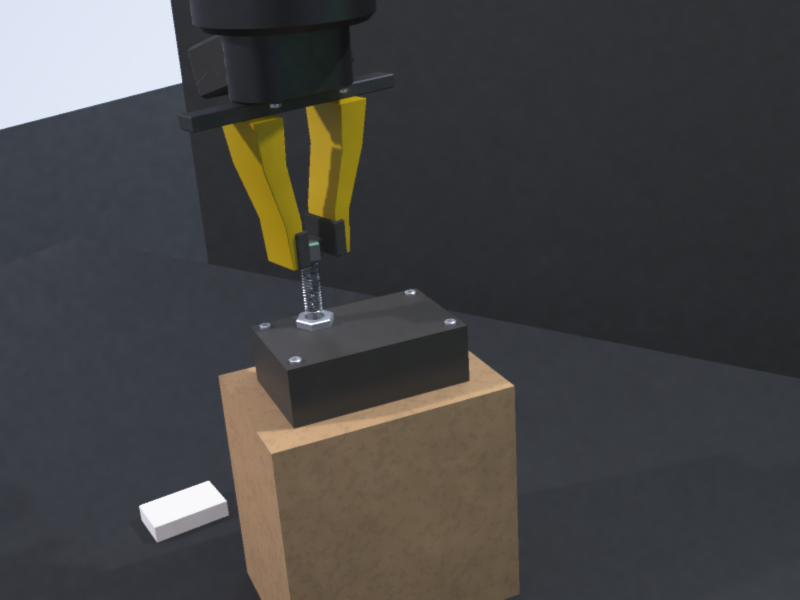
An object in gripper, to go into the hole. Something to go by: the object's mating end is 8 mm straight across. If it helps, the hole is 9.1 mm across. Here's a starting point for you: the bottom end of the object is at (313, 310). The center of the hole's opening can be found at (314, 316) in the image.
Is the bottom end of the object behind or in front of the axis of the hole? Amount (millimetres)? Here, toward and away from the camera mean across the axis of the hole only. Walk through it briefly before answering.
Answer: Bottom at (313, 310), hole at (314, 316)
Gap along the axis ≈ 2.6 mm
Pushed straight in, it lands at (314, 315)
Its miss has a component of 0.4 px away from the viewer
Scale that way ≈ 0.86 px/mm
Offset = 0.4 / 0.86 = 0.5 mm
=> 0.5 mm behind
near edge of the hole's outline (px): (315, 320)
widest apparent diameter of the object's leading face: 17 px
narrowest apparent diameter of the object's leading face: 6 px
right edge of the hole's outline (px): (324, 315)
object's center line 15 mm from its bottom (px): (310, 279)
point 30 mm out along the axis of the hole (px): (308, 253)
